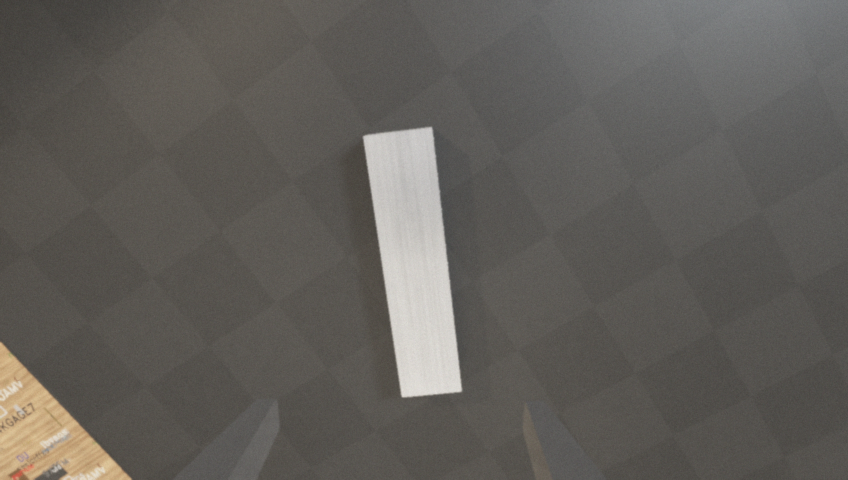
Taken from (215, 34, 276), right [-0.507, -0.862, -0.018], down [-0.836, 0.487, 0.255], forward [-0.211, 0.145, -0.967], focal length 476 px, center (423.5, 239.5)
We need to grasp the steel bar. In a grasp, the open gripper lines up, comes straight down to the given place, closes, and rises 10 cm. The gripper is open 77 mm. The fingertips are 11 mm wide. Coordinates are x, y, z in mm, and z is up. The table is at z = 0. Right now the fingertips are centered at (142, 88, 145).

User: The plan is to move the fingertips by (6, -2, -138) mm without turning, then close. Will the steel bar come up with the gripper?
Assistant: Yes

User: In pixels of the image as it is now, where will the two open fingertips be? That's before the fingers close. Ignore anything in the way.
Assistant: (348, 262) and (479, 262)

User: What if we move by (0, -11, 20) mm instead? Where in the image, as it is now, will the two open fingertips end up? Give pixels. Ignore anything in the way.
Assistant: (289, 438) and (573, 441)

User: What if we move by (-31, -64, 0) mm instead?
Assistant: (503, 398) and (755, 400)

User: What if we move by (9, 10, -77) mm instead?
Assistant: (302, 307) and (466, 308)

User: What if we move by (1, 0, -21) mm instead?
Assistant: (294, 374) and (511, 375)
